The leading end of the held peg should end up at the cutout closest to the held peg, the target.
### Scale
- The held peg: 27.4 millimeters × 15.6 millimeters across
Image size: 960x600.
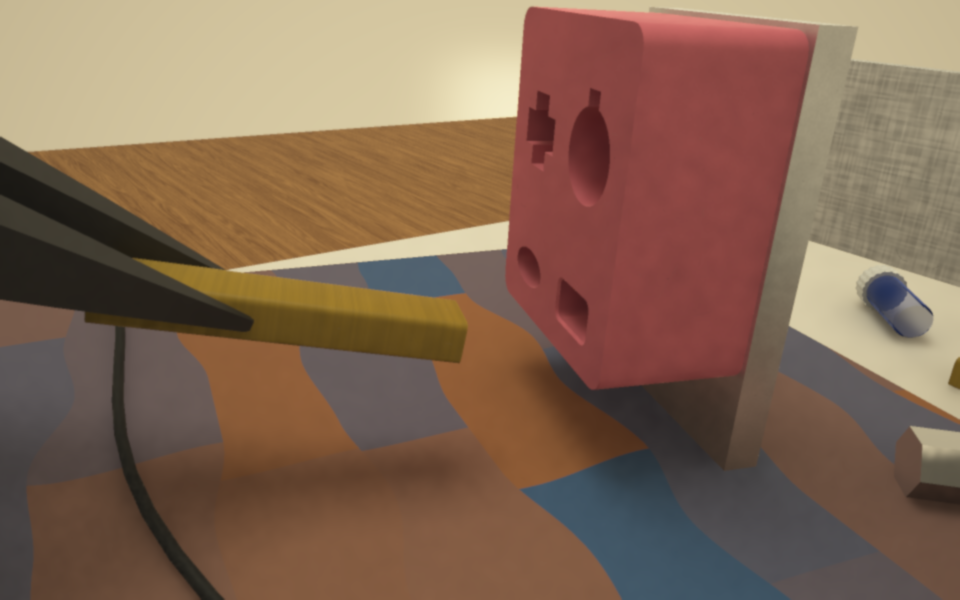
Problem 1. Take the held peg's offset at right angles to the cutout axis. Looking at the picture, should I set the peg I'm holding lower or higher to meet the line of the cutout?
higher
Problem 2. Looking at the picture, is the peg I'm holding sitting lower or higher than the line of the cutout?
lower
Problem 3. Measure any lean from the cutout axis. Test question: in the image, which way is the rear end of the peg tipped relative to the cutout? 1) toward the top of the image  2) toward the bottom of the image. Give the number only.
1
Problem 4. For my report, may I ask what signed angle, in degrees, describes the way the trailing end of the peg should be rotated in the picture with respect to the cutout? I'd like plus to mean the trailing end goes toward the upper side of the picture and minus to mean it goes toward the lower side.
-10.7°
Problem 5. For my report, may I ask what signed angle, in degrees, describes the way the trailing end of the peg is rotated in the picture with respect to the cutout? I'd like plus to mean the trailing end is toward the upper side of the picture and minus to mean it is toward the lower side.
+10.7°
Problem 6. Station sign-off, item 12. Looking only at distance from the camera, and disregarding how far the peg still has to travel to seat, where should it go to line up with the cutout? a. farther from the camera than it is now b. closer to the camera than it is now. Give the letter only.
b
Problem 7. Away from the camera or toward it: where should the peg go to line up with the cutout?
Toward it
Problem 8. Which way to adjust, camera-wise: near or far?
Near.
